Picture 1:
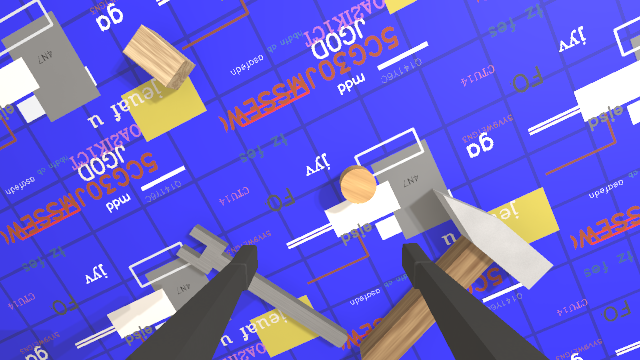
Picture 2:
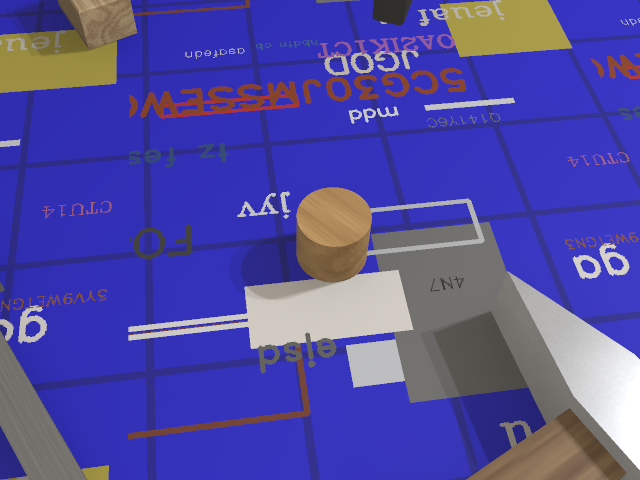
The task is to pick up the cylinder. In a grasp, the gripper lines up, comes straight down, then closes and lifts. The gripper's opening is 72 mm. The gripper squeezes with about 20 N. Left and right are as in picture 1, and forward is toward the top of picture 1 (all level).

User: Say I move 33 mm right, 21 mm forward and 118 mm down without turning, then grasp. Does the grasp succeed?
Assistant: Yes

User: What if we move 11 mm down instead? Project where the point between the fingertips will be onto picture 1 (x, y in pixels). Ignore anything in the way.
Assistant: [329, 247]

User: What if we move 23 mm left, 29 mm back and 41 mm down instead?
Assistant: [292, 274]

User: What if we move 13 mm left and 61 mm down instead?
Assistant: [309, 221]
